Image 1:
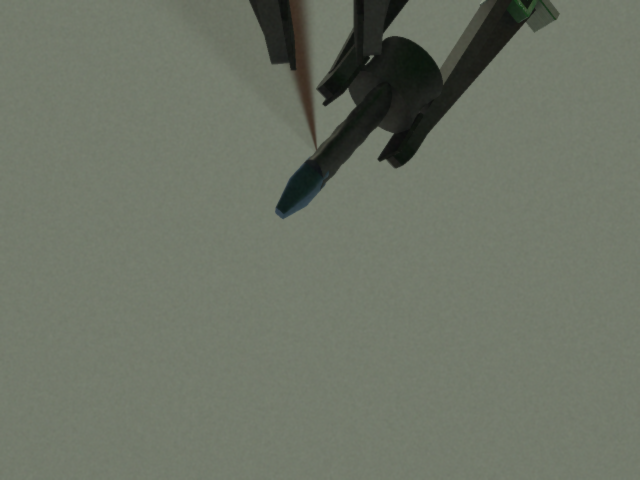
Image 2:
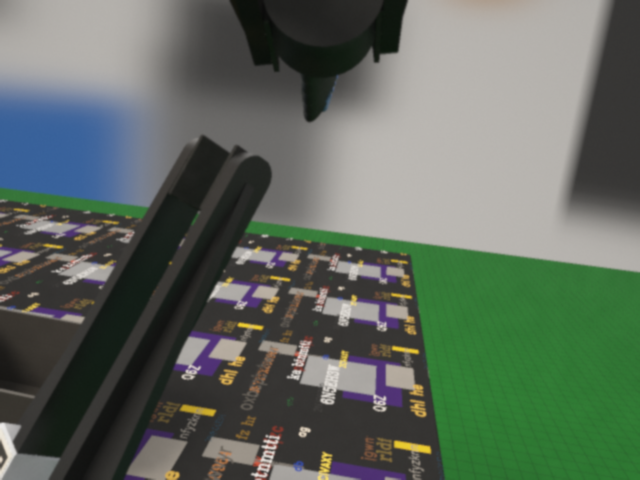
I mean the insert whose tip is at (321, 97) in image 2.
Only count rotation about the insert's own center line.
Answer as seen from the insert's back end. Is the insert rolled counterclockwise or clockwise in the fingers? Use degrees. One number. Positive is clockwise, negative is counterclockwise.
21
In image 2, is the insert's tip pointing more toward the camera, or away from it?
Away
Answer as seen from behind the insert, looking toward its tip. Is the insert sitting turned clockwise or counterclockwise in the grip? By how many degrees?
21 deg clockwise
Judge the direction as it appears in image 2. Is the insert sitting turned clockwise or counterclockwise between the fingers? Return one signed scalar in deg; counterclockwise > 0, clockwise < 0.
-21
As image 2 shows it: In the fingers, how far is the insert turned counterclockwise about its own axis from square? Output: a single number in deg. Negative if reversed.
-21
